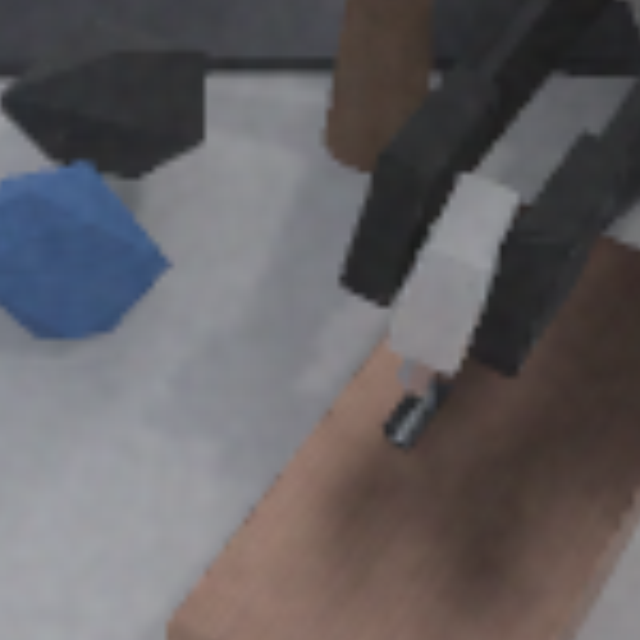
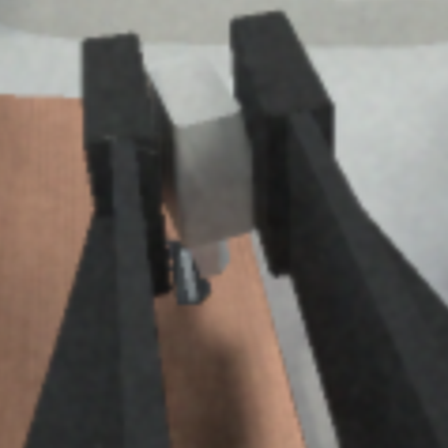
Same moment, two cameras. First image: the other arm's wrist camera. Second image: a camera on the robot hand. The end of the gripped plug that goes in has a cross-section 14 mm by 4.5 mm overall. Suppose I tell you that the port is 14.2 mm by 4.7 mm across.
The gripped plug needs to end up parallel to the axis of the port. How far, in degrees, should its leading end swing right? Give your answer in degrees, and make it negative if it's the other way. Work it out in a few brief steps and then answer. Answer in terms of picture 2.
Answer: Leading end at [204, 245]
20 mm back along its center line: [195, 137]
If it were straight, that would be at [222, 136]
The difference has a component of 26.3 px left
At about 7.53 px/mm, that's 26.3 / 7.53 = 3.5 mm
Its back end leans asin(3.5 / 20) = 10° that way, so its leading end points right
Answer: -10

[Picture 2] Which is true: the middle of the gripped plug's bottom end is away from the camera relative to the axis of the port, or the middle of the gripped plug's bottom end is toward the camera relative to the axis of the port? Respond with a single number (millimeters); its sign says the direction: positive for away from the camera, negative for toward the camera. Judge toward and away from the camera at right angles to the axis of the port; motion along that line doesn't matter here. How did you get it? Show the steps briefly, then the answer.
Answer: Picture 2: leading end at [204, 245], port at [189, 270]
Picture 1: leading end at [422, 359], port at [414, 411]
Let g be the gap along the axis, d the offset away from picture 2's camera, and s the offset to the right in picture 2
s ≈ 1.5 mm
In picture 2 it looks 3.9 mm out along the axis: 0.72 g + 0.69 d - 0.01 s = 3.9
In picture 1 it looks 7.4 mm out along the axis: 0.71 g - 0.58 d + 0.39 s = 7.4
Solving: g = 7.7 mm, d = -2.3 mm
Answer: -2.3

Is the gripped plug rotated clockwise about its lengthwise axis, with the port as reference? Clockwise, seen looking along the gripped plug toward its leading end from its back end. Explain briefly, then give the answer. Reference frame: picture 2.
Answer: Across its leading end, its midline runs from [189, 249] to [219, 241]
Matched to the port, that would run from [188, 248] to [219, 243]
So it's rolled about 9° counterclockwise
Answer: no

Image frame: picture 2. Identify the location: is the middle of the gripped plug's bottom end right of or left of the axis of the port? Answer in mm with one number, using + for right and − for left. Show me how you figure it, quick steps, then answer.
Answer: Leading end at [204, 245], port at [189, 270]
Gap along the axis ≈ 7.6 mm
Pushed straight in, it lands at [197, 281]
Its miss has a component of 10.0 px right
Scale that way ≈ 6.63 px/mm
Offset = 10.0 / 6.63 = 1.5 mm
Answer: 1.5
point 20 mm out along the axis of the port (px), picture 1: [428, 306]
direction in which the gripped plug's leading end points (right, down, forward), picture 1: [-0.14, 0.56, 0.82]
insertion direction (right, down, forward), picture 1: [0.01, 0.64, 0.77]
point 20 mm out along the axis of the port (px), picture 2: [205, 169]
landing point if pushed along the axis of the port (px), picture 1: [417, 398]
